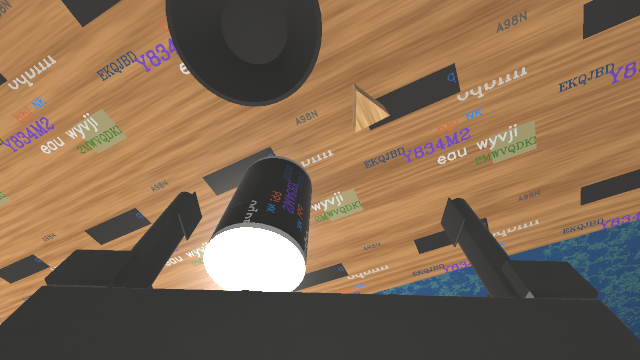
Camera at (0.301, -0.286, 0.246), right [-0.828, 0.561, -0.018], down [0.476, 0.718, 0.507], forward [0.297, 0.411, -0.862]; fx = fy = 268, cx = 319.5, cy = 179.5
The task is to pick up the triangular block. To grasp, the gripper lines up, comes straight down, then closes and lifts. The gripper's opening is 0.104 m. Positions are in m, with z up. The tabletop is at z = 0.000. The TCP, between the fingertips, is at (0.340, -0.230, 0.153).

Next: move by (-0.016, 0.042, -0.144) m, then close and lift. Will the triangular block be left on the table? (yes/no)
yes

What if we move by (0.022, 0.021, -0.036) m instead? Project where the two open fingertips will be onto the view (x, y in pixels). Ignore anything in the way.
(224, 209) and (399, 213)

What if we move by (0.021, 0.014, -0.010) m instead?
(198, 230) and (406, 235)

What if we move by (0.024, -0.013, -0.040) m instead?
(181, 165) and (366, 170)
